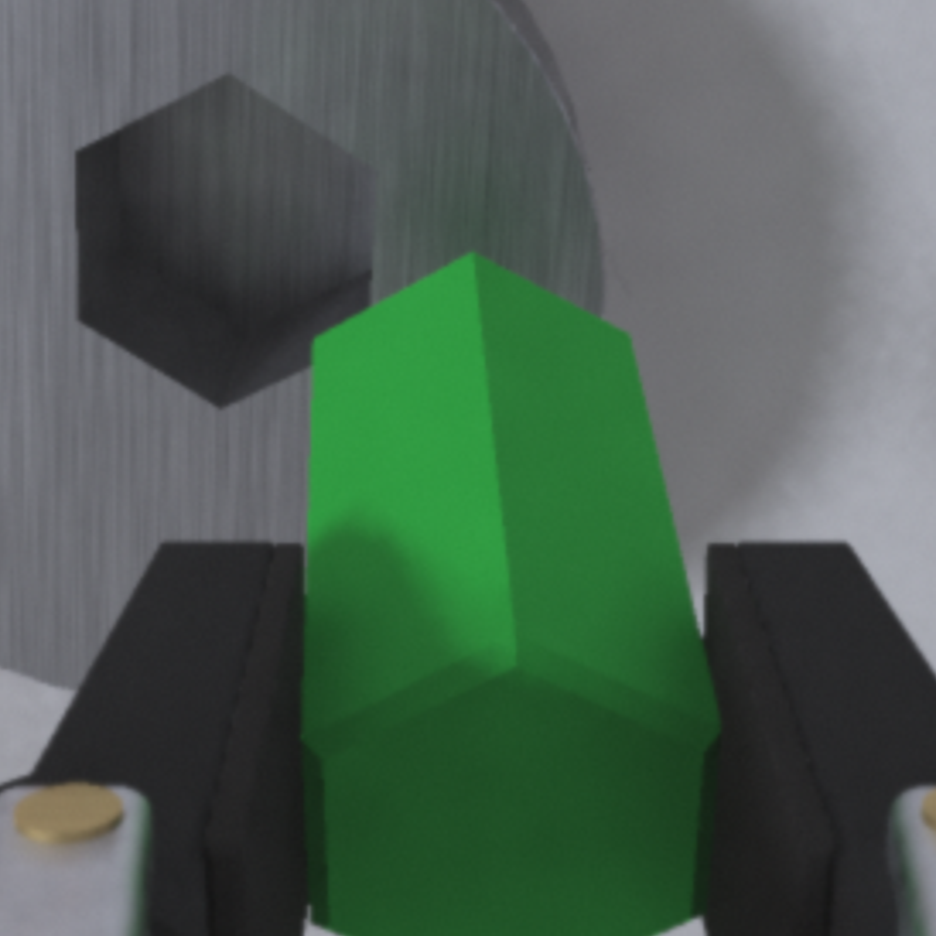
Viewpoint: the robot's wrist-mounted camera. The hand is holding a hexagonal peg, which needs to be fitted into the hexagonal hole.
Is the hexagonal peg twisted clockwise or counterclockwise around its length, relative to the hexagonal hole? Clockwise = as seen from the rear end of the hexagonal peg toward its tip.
Counterclockwise
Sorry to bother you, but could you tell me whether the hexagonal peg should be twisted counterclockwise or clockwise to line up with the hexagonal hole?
Clockwise
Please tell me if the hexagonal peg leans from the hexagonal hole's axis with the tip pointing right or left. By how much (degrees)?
Left, 3°
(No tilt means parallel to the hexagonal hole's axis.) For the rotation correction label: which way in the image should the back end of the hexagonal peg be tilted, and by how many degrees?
Left, 3°
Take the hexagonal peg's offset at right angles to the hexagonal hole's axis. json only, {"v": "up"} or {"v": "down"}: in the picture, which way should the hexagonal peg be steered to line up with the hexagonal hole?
{"v": "up"}
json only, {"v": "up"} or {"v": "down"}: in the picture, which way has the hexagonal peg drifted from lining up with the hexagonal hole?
{"v": "down"}
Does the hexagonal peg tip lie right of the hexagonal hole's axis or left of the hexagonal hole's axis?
Right
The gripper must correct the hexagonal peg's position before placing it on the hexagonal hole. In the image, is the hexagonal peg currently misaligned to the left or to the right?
To the right
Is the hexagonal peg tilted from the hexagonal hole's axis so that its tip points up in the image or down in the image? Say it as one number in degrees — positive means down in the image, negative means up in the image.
-10
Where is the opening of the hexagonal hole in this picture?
[224, 246]
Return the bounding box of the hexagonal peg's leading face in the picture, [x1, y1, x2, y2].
[330, 271, 611, 537]
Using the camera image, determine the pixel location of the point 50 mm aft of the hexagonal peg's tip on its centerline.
[509, 814]
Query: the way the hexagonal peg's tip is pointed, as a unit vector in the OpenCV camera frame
[-0.04, -0.56, 0.83]
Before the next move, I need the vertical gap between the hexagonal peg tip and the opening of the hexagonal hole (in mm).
30 mm
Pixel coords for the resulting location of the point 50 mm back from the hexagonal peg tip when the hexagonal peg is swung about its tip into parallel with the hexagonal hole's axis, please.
[471, 684]
